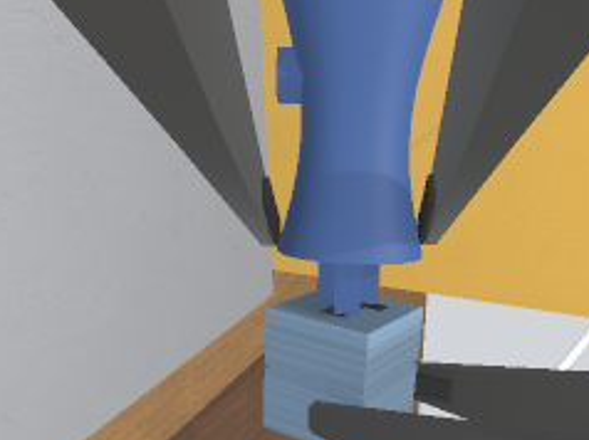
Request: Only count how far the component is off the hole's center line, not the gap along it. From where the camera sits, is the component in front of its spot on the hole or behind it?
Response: in front

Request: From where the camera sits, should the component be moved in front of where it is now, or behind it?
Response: behind
